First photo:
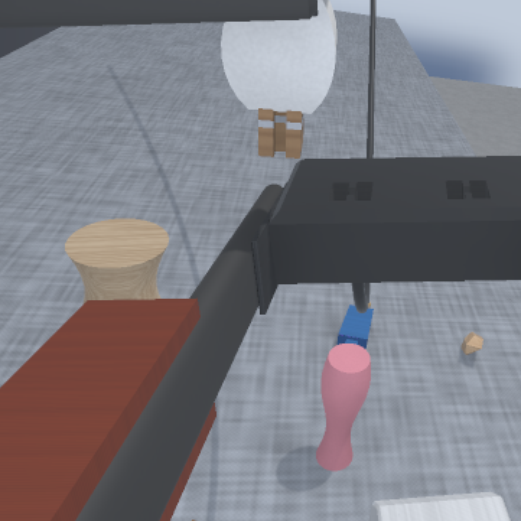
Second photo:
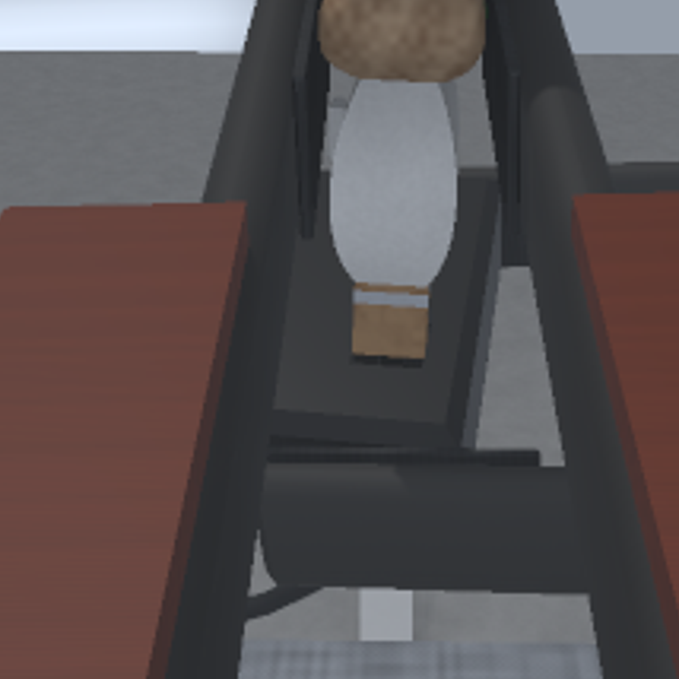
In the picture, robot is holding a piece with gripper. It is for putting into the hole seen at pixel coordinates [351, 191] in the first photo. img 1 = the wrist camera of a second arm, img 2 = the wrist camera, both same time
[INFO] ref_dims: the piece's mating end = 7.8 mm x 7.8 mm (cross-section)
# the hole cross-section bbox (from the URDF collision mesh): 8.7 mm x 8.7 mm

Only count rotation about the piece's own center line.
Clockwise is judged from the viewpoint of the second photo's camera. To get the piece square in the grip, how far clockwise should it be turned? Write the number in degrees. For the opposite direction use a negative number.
-4
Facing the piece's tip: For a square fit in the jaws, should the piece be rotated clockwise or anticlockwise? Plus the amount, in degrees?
Clockwise, 4°
